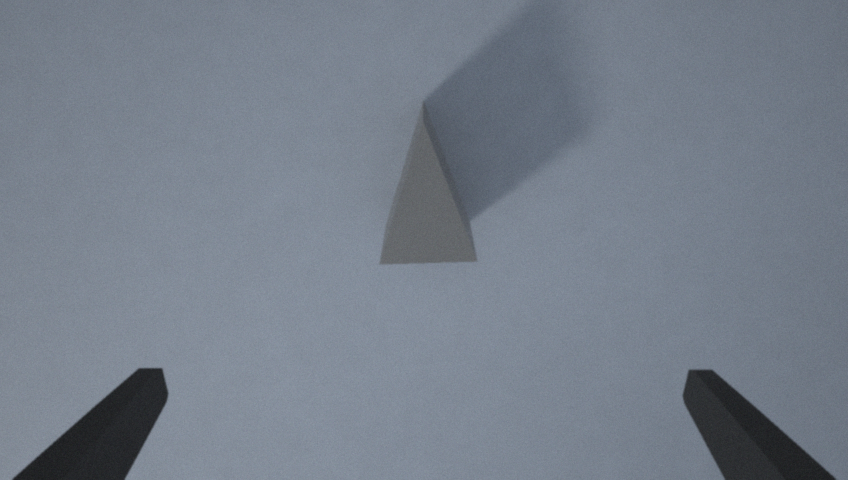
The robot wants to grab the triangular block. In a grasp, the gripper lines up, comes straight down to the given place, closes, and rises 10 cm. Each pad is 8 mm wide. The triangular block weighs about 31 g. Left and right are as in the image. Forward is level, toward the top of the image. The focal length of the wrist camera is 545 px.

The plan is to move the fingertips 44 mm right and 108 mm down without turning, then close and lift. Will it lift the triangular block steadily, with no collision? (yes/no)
no

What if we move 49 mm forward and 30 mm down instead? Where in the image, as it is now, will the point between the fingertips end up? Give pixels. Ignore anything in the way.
[425, 111]

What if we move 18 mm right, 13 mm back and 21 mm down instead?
[497, 368]
